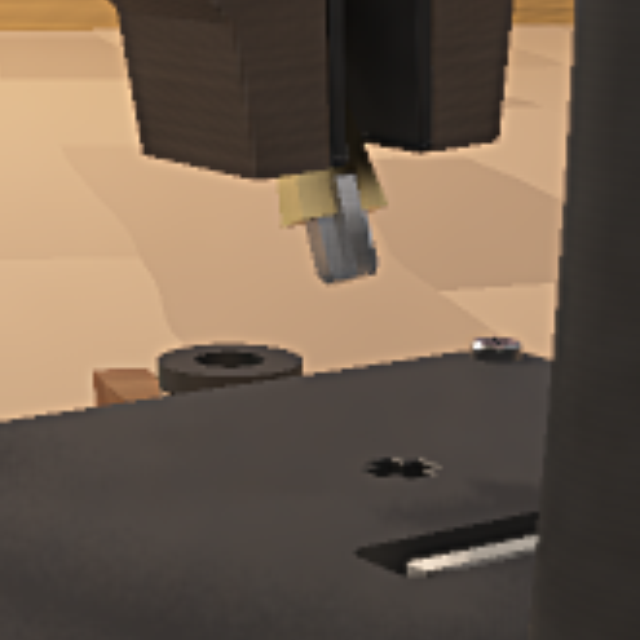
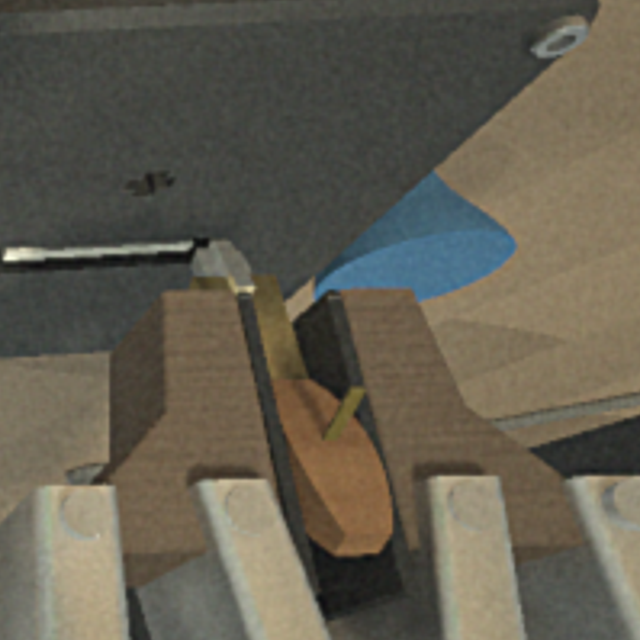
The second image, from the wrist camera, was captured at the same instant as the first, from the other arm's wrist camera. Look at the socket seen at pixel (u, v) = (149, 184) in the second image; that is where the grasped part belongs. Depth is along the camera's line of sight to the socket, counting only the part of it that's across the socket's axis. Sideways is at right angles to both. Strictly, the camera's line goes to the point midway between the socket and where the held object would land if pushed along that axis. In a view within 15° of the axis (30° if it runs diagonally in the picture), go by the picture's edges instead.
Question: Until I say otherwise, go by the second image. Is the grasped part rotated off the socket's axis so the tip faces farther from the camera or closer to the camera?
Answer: farther

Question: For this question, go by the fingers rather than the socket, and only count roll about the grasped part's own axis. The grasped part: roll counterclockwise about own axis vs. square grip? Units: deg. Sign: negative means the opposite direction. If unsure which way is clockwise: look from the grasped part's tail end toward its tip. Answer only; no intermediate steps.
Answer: 1

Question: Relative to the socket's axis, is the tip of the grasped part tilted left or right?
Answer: left

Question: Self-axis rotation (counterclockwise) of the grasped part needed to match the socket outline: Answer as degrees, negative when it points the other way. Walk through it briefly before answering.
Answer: Across its tip, its midline runs from [194, 254] to [231, 253]
Matched to the socket, that would run from [194, 253] to [230, 253]
So it's rolled about 1° counterclockwise
Final answer: -1

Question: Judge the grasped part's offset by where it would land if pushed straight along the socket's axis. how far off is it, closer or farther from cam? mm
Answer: closer, 7.3 mm

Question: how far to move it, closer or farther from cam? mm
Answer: farther, 7.3 mm
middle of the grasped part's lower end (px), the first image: [350, 279]
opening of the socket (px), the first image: [400, 467]
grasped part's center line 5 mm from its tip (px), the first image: [337, 224]
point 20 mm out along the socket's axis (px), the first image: [405, 236]
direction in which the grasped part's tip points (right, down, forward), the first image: [0.23, 0.97, -0.04]
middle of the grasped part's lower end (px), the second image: [212, 253]
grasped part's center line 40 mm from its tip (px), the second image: [359, 539]
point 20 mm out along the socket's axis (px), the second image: [186, 324]
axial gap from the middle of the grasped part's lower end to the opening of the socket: 14.8 mm
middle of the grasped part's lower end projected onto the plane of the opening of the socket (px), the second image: [182, 147]
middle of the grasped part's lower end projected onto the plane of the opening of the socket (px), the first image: [347, 443]

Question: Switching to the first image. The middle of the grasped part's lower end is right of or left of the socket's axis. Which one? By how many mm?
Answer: left, 4.6 mm
